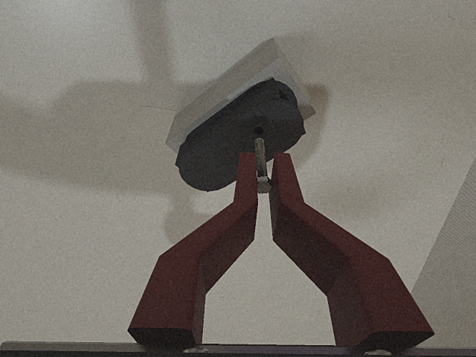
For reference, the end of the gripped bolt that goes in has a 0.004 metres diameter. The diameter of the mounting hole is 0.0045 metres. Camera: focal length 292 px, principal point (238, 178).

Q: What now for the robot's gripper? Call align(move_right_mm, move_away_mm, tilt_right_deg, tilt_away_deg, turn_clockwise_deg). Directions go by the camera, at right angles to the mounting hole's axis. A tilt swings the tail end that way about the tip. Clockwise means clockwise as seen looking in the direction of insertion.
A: align(0.2, -0.1, 0, 0, 0)
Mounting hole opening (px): (258, 131)
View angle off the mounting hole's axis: 32°
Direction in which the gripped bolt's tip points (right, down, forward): [0.00, -0.65, 0.76]
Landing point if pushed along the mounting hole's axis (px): (258, 131)
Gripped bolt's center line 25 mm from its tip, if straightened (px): (262, 179)
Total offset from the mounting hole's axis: 0.2 mm
